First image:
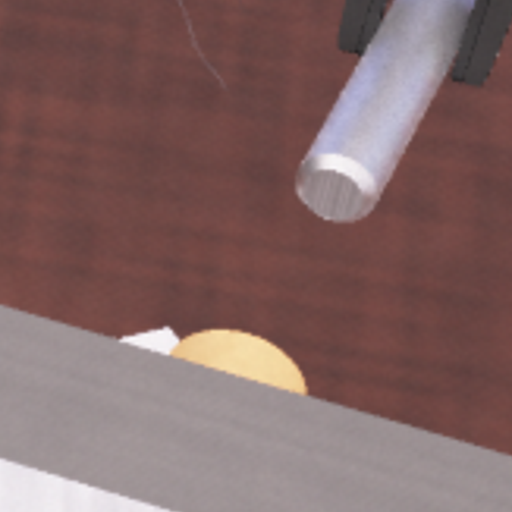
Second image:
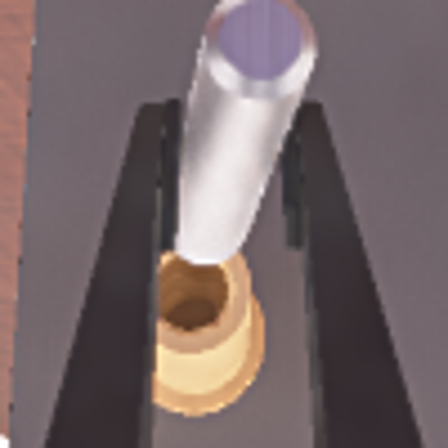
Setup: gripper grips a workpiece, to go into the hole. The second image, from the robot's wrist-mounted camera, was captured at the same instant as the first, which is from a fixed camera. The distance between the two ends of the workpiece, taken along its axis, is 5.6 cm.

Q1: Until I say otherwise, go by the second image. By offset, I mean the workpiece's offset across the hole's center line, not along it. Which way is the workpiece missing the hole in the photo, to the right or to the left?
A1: It's missing it to the right.

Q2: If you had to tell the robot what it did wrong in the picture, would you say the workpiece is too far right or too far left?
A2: I'd say it's too far right.

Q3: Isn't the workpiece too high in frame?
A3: No

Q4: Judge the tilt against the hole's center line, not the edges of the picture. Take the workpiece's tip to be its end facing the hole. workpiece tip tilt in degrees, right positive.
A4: -5.1

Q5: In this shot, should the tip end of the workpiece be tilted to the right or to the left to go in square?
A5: It should be tilted to the right.
